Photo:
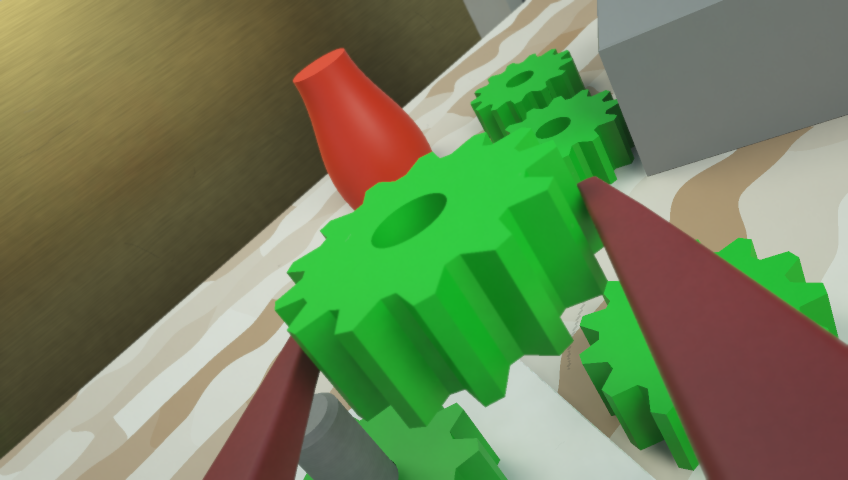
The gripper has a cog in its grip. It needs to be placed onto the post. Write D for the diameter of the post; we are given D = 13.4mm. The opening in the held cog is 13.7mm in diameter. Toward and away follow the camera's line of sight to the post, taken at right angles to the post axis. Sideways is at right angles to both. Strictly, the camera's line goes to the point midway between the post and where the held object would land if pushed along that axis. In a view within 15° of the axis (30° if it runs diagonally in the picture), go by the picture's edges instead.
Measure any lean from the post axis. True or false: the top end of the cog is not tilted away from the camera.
False

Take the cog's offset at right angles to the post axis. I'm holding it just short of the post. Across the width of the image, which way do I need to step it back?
To the left.

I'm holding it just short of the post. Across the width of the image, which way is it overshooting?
To the right.

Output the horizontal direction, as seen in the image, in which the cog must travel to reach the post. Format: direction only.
left
